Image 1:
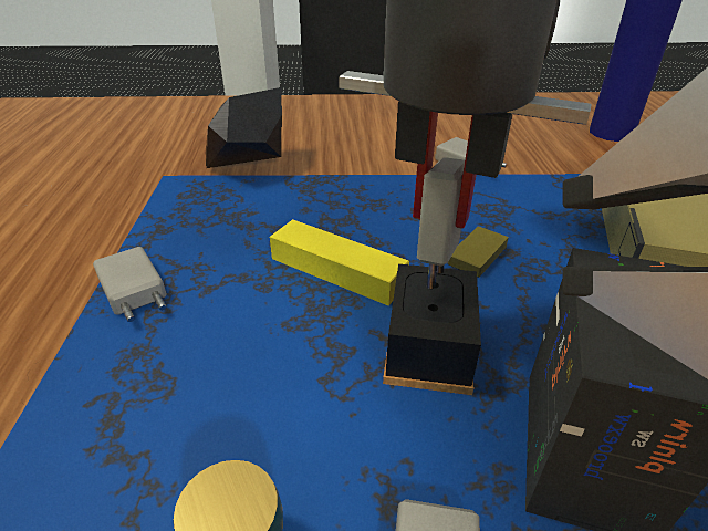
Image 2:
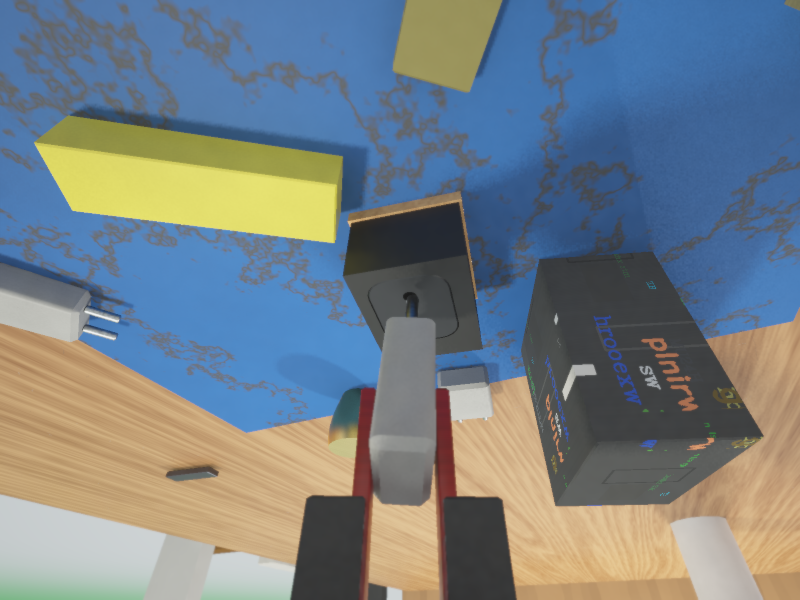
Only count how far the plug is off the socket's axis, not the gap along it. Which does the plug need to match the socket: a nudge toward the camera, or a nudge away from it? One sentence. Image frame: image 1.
It needs a nudge toward the camera.
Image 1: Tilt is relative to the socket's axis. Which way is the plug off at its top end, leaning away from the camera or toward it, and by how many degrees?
Away from the camera, 10°
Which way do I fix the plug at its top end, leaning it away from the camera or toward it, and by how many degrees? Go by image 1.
Toward the camera, 10°
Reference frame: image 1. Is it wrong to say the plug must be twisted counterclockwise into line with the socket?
No
